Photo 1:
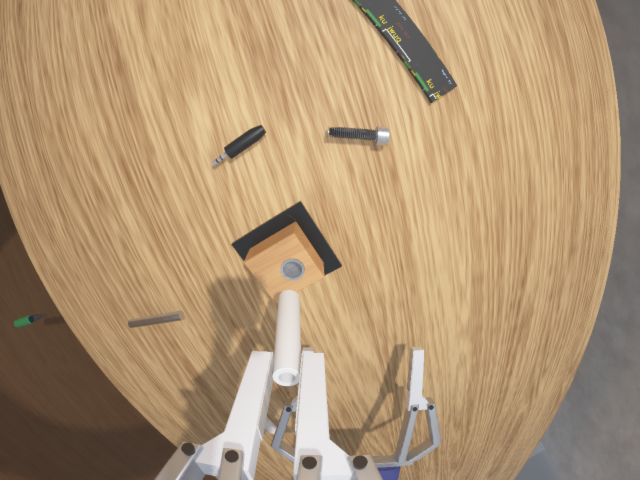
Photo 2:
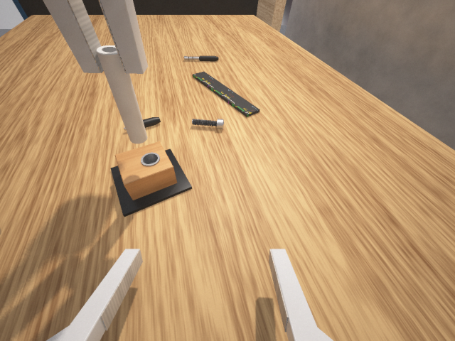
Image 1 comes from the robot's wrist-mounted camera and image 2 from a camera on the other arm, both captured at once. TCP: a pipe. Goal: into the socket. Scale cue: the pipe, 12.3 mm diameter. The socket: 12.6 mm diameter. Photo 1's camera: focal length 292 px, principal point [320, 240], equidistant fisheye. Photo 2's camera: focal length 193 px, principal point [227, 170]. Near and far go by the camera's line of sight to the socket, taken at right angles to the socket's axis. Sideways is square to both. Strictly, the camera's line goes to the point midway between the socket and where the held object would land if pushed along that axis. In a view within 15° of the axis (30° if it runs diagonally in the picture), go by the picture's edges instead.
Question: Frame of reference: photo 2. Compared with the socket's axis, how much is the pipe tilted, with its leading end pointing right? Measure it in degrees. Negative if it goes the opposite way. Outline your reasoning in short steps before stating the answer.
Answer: Leading end at [138, 138]
50 mm back along its center line: [115, 69]
If it were straight, that would be at [112, 68]
The difference has a component of 3.3 px right
At about 1.97 px/mm, that's 3.3 / 1.97 = 1.7 mm
Its rear end leans asin(1.7 / 50) = 2° that way, so its leading end points left
So: -2
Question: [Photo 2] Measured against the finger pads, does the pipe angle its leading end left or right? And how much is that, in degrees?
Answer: Left, 5°
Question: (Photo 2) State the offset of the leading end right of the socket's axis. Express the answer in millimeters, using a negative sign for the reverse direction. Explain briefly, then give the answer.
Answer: Leading end at [138, 138], socket at [150, 158]
Gap along the axis ≈ 27.0 mm
Pushed straight in, it lands at [148, 162]
Its miss has a component of 3.4 px left
Scale that way ≈ 1.23 px/mm
Offset = 3.4 / 1.23 = 2.8 mm
So: -2.8
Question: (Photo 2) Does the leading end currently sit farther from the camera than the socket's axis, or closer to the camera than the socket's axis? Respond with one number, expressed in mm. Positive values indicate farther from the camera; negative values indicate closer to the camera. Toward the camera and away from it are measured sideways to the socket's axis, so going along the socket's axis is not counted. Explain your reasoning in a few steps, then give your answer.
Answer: Photo 2: leading end at [138, 138], socket at [150, 158]
Photo 1: leading end at [289, 298], socket at [292, 270]
Let g be the gap along the axis, d the offset away from photo 2's camera, and s the offset to the right in photo 2
s ≈ -2.7 mm
In photo 2 it looks 17.0 mm out along the axis: 0.73 g + 0.69 d + 0.01 s = 17.0
In photo 1 it looks 17.0 mm out along the axis: 0.48 g - 0.7 d - 0.53 s = 17.0
Solving: g = 26.9 mm, d = -3.8 mm
So: -3.8
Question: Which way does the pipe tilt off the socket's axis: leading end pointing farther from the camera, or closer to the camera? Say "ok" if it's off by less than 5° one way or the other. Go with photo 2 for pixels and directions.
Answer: ok
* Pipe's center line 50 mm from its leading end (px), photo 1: [287, 361]
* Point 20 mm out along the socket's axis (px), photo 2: [144, 141]
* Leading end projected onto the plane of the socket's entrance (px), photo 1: [291, 276]
